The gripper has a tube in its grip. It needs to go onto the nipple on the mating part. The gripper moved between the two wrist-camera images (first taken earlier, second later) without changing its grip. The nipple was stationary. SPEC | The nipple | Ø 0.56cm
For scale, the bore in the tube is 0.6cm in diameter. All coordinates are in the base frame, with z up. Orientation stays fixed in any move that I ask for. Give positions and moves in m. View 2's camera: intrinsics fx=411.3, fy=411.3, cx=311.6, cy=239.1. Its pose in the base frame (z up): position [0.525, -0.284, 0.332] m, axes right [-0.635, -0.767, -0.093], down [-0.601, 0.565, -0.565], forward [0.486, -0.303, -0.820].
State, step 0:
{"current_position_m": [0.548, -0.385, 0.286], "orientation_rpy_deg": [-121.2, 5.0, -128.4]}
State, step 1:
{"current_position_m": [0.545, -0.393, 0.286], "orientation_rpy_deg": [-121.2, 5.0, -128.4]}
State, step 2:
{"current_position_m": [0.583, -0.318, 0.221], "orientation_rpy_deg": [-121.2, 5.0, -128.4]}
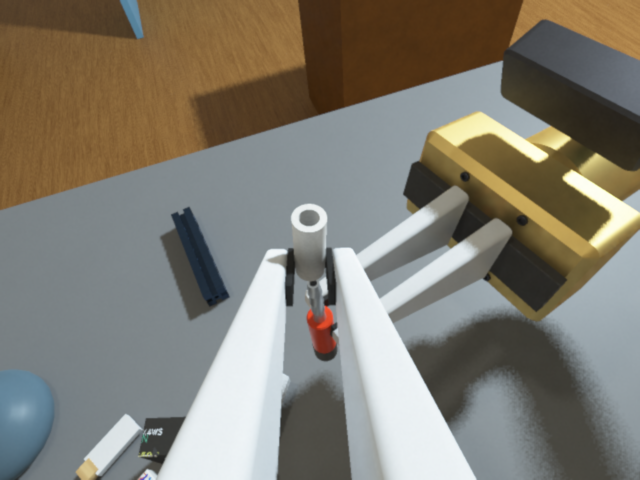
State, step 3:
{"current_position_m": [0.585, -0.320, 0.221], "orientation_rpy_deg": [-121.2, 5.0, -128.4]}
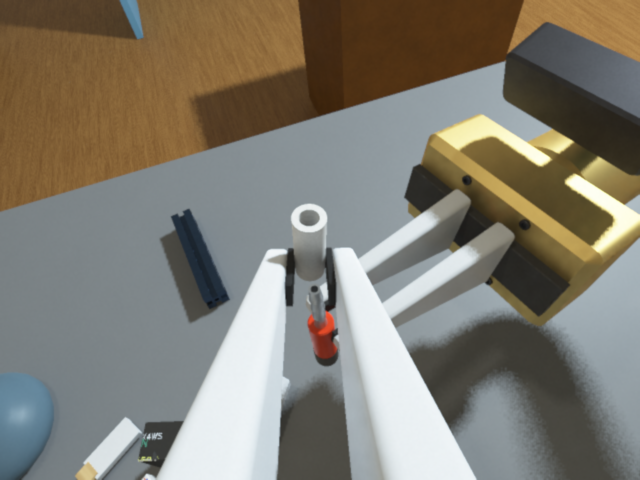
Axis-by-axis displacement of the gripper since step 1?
[0.040, 0.073, -0.065]

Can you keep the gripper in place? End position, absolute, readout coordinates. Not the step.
[0.585, -0.320, 0.221]
